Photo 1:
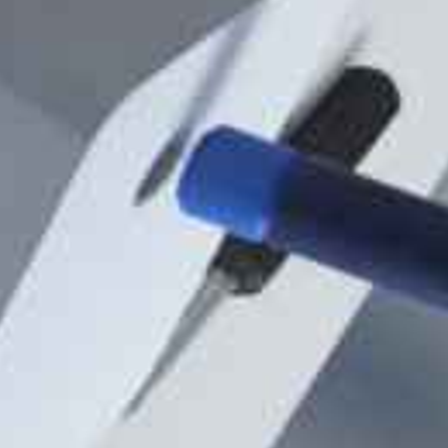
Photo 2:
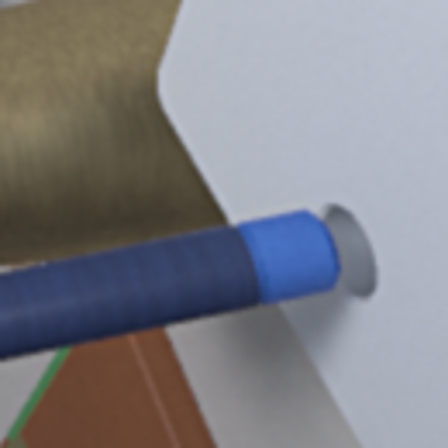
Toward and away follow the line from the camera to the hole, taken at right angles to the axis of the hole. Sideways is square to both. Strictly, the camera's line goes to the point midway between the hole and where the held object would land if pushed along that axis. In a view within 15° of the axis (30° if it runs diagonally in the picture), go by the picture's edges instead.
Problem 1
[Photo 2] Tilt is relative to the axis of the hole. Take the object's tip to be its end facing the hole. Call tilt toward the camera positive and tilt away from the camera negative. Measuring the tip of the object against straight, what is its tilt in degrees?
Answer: +11.0°

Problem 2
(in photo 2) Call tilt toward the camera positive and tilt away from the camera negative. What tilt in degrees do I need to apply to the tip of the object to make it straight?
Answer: -11.0°

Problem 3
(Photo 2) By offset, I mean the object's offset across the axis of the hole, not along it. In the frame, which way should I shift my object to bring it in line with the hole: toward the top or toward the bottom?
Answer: bottom

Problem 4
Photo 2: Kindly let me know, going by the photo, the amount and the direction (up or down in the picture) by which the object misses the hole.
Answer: Up, 1 mm

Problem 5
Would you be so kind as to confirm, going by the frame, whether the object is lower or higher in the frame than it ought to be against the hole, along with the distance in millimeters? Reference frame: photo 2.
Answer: Higher, 1 mm
